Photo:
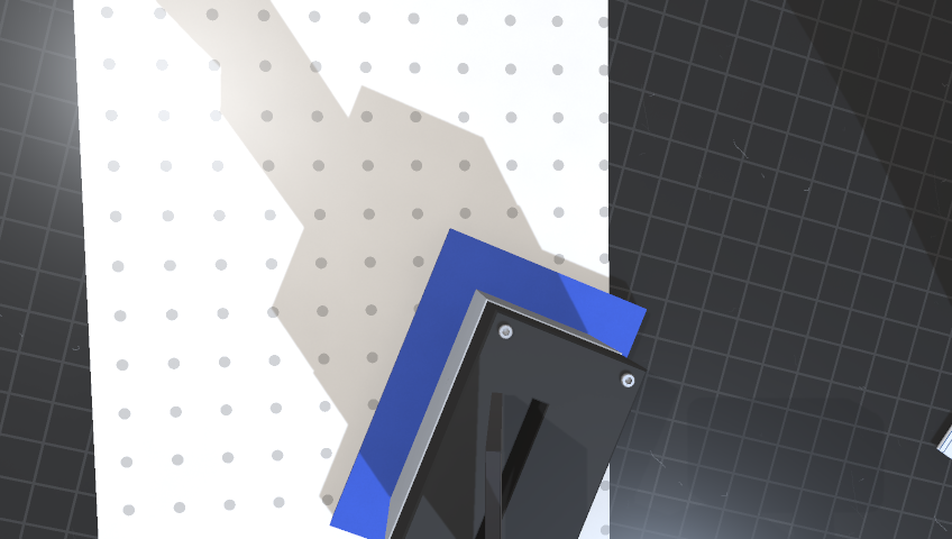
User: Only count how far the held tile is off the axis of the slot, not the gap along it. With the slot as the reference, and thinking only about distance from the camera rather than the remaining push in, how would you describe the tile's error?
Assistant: Closer to the camera than the target
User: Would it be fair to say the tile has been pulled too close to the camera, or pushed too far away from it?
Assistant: pulled
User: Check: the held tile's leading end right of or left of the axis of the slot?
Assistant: Left
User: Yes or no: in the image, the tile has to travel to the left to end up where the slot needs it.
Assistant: No
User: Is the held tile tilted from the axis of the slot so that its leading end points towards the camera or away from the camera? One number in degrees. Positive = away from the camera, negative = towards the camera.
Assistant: 4
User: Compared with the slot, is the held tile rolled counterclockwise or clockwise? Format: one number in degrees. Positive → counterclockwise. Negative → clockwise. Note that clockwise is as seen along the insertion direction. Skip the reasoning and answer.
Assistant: 22
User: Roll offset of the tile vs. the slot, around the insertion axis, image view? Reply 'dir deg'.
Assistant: ccw 22
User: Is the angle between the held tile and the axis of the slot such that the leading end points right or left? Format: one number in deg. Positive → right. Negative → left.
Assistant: 6
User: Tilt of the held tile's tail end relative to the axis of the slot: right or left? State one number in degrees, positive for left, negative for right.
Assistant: 6
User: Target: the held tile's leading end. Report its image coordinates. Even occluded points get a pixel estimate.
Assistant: (496, 500)
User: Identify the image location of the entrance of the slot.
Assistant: (500, 498)
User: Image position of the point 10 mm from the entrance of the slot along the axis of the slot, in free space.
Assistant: (504, 511)
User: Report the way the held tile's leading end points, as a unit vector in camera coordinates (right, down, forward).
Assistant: [0.03, -0.01, 1.00]
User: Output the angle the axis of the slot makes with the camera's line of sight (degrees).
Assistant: 24°
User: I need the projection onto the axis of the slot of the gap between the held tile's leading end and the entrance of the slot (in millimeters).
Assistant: 11.5 mm
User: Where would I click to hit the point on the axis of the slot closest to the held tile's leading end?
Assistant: (505, 513)
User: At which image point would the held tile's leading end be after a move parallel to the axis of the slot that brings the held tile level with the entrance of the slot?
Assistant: (492, 485)
